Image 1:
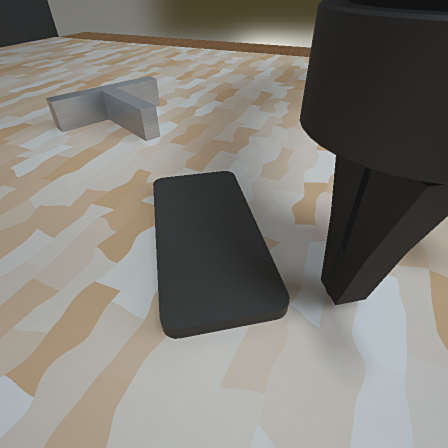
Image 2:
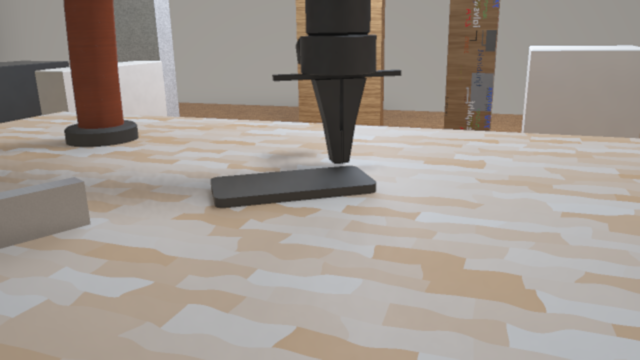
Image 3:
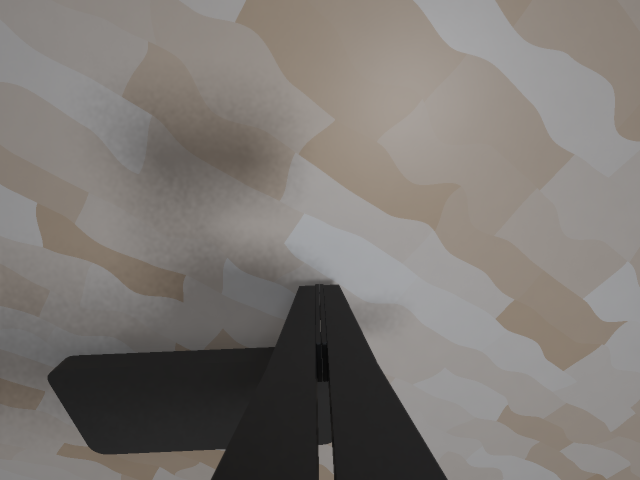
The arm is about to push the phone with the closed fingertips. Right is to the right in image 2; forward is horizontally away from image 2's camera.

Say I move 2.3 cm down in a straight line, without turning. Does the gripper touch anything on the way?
Yes.
